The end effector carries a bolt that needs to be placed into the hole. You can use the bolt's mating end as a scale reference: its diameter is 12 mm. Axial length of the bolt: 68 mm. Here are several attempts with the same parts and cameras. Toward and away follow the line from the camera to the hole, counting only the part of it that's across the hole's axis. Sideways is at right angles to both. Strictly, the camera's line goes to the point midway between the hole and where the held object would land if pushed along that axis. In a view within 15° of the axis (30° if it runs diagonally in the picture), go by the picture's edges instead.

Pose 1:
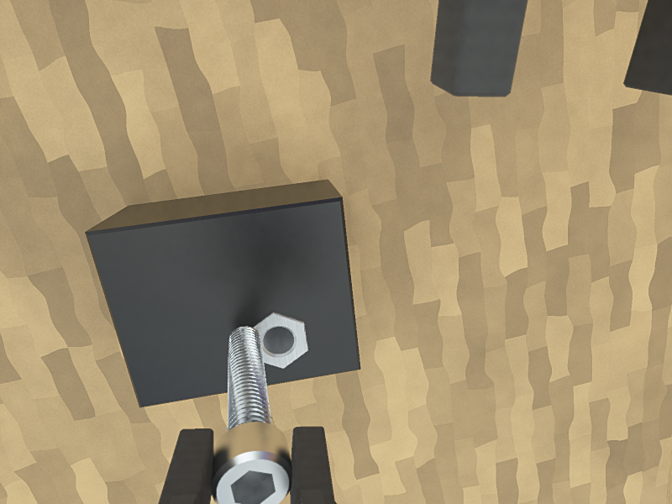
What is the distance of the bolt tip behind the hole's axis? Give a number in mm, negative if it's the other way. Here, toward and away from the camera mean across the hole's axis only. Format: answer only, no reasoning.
-3

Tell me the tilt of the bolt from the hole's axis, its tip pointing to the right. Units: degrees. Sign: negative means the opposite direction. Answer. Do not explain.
-6
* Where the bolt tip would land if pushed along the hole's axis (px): (245, 333)
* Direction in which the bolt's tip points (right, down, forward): [-0.23, -0.30, 0.92]
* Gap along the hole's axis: 5 mm

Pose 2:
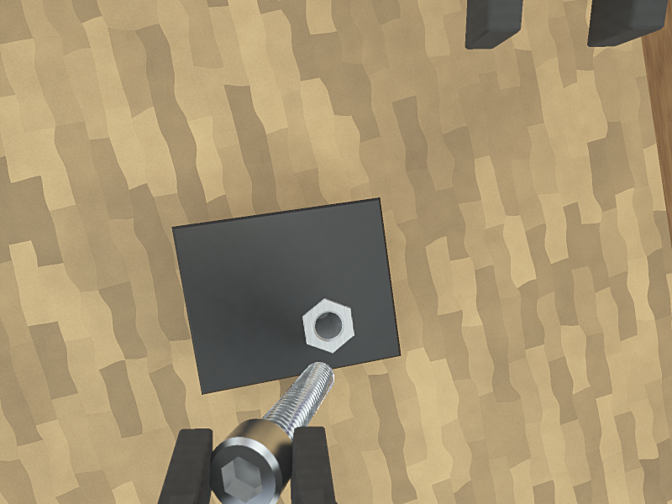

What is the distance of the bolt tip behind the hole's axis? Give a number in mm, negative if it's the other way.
9

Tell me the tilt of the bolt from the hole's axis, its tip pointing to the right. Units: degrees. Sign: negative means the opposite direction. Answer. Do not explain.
20

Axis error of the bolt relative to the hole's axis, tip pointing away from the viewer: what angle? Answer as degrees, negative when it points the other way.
9
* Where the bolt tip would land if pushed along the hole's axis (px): (313, 355)
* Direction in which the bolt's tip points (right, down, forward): [0.22, -0.06, 0.97]
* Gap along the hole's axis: 26 mm

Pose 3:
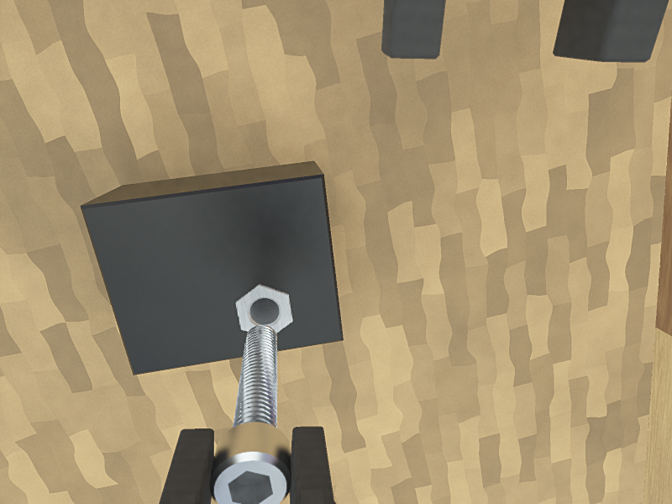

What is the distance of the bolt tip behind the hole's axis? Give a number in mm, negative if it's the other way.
2

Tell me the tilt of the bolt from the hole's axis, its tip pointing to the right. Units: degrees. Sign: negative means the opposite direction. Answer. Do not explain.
0

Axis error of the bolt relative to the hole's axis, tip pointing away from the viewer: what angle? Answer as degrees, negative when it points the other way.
0
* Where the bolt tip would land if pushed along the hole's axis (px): (263, 317)
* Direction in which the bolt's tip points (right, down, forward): [-0.13, -0.31, 0.94]
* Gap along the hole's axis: 17 mm

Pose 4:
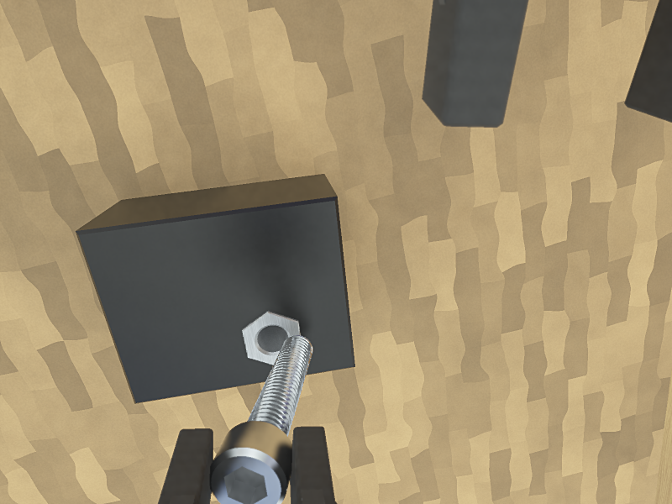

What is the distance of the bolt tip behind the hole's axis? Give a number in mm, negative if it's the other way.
1

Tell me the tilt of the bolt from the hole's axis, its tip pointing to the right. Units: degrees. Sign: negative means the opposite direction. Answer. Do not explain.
12

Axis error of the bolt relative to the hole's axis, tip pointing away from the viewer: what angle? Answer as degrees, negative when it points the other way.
7
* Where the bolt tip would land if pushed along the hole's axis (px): (297, 340)
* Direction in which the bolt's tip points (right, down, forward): [0.09, -0.24, 0.97]
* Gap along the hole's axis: 6 mm
